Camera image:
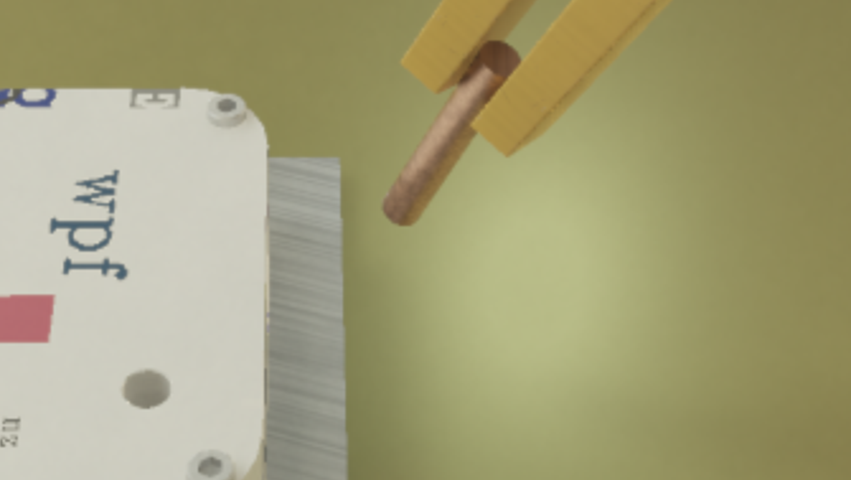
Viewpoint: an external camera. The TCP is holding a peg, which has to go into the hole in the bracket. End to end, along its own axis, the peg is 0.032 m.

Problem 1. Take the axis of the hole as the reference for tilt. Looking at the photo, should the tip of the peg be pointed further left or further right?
It should be pointed further right.
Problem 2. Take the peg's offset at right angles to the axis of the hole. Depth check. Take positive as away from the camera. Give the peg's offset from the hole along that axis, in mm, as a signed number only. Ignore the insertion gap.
+27
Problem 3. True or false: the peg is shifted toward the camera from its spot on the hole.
False
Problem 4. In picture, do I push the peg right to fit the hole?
No
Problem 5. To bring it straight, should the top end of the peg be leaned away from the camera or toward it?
Lean it 13 degrees away from the camera.
